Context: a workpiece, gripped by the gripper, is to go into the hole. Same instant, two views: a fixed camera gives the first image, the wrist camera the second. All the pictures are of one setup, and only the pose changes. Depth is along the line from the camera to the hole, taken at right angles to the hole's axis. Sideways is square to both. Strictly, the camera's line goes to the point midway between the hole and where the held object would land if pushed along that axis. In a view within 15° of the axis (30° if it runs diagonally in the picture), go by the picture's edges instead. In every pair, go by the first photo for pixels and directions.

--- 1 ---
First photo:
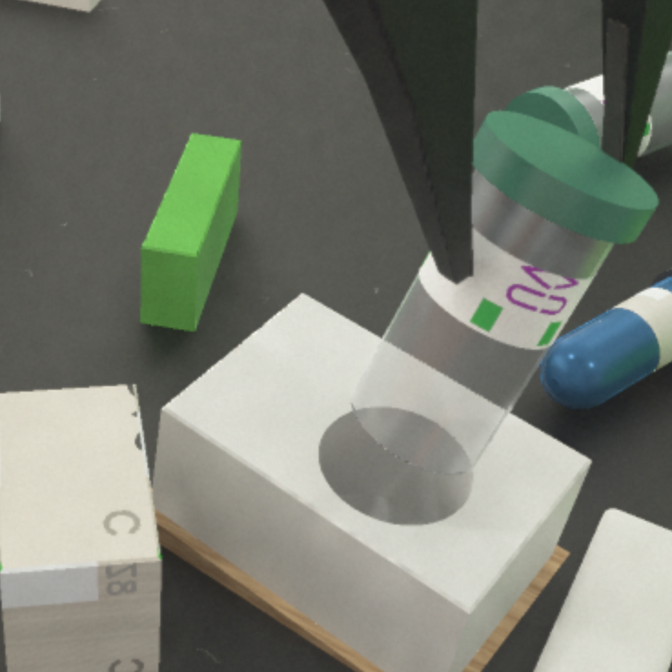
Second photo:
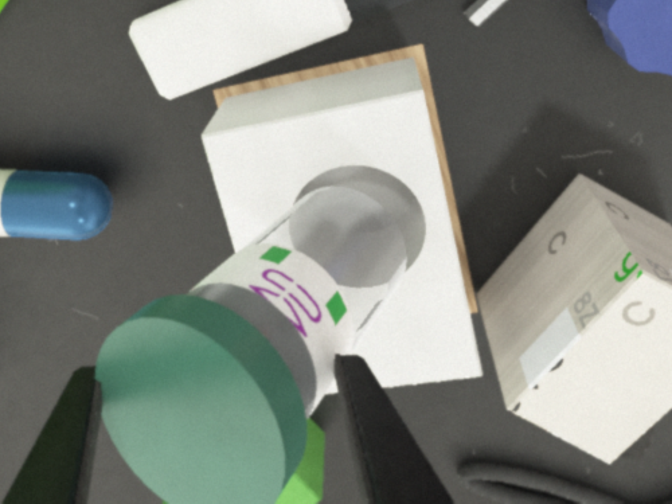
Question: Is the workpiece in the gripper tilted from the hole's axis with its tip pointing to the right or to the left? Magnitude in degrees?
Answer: 12° left

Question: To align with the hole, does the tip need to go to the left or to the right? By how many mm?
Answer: 1.4 mm left

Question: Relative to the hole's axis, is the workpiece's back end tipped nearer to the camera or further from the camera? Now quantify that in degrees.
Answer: 17° further

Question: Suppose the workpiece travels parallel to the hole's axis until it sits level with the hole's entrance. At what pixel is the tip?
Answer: [404, 459]

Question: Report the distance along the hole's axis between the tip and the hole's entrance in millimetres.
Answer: 8.9 mm

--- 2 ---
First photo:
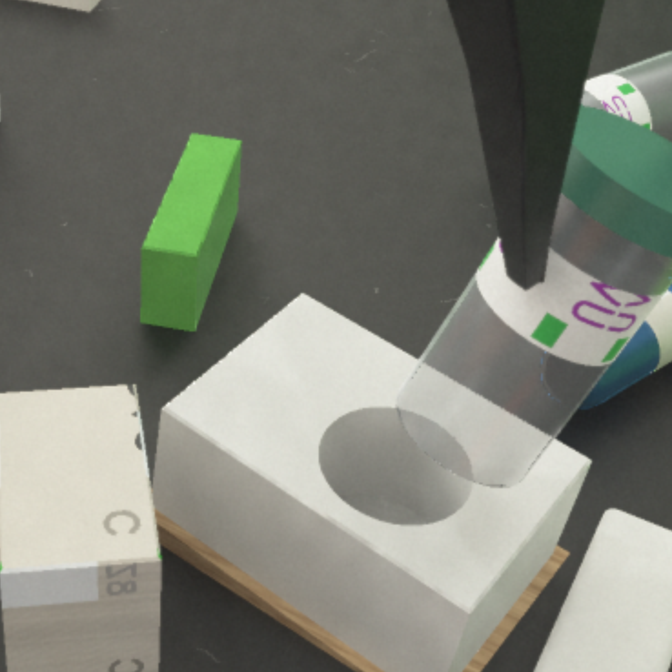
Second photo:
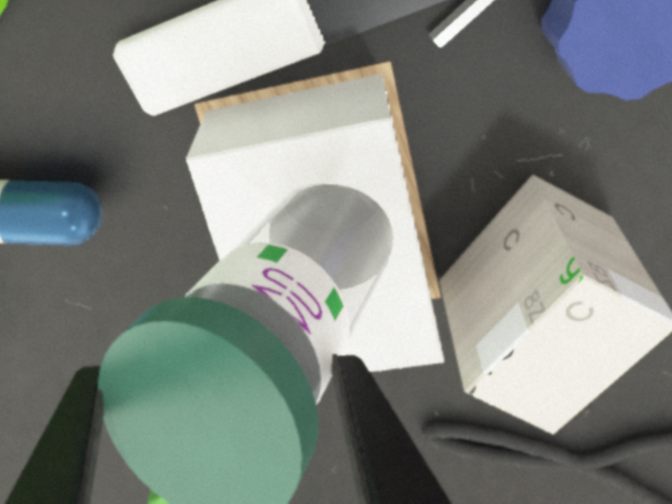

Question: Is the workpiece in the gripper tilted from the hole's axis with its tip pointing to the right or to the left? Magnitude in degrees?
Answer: 15° left

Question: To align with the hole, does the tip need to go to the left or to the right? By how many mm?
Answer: 10.4 mm left

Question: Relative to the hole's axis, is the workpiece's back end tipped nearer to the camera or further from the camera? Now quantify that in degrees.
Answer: 12° further

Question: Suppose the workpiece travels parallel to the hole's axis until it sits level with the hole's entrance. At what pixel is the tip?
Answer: [438, 500]

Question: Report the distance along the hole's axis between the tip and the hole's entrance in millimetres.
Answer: 19.3 mm

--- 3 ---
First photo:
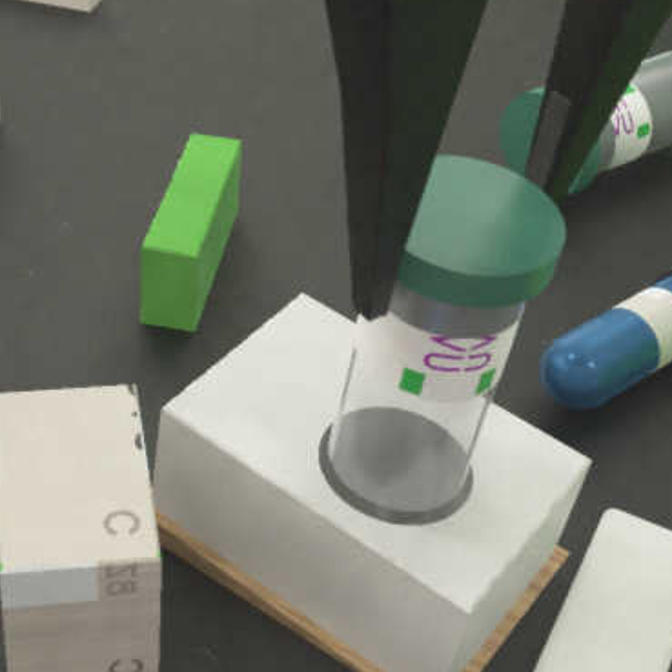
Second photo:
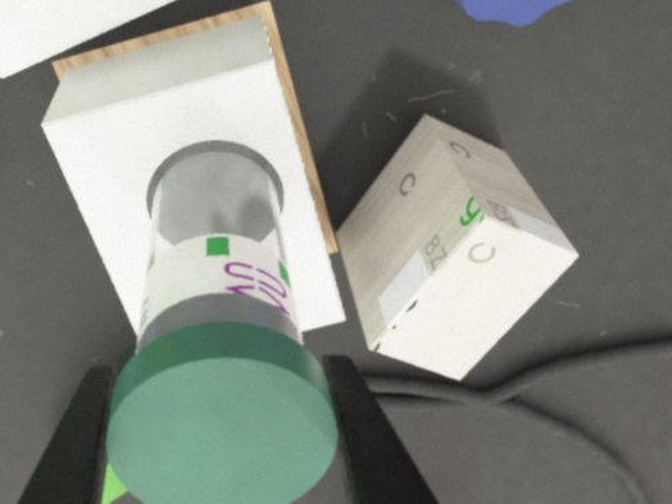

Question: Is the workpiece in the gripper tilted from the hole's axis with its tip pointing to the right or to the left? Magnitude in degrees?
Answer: 0°

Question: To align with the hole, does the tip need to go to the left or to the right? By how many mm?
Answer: 0.0 mm

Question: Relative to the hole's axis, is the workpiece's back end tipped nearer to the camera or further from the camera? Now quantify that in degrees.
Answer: 0°

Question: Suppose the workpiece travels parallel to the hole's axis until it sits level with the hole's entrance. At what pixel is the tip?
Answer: [395, 463]

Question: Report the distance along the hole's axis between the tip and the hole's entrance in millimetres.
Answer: 1.1 mm
